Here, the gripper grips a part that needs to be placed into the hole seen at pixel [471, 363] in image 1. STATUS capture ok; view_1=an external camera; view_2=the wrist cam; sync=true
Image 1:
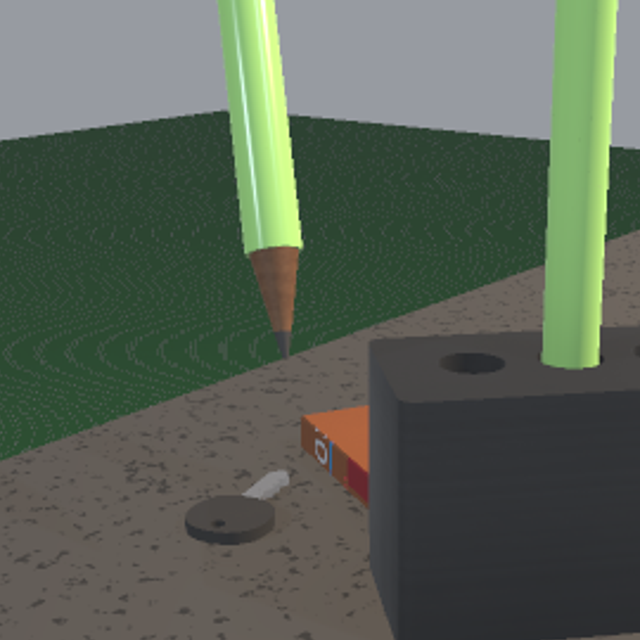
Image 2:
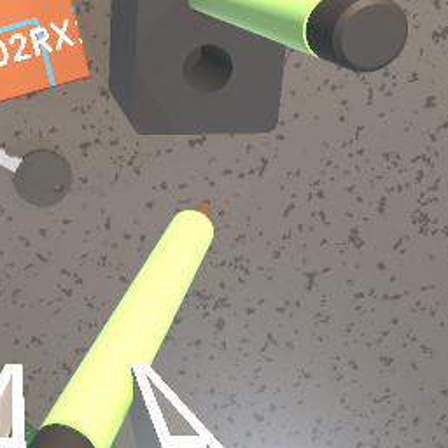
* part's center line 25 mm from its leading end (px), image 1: (272, 242)
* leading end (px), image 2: (208, 201)
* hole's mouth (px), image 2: (207, 69)
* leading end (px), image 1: (285, 358)
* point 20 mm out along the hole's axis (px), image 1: (473, 273)
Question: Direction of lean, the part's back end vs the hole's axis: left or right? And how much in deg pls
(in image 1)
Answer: 7° left
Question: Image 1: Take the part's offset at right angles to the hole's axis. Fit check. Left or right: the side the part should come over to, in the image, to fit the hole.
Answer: Right
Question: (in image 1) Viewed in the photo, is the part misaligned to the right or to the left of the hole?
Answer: Left
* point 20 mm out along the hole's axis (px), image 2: (226, 82)
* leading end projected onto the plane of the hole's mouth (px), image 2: (204, 197)
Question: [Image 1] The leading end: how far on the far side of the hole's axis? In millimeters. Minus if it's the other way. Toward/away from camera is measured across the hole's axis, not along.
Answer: -9
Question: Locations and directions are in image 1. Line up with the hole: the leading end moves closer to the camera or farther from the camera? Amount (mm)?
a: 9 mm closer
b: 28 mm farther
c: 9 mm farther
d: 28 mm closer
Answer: c
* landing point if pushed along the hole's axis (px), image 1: (286, 376)
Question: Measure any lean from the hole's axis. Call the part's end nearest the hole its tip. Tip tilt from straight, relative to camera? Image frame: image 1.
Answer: 25° toward the camera.
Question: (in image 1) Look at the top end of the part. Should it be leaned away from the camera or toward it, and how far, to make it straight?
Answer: Toward the camera, 25 degrees
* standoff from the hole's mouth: 4 mm
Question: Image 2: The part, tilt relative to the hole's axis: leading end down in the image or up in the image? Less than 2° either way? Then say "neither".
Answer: up
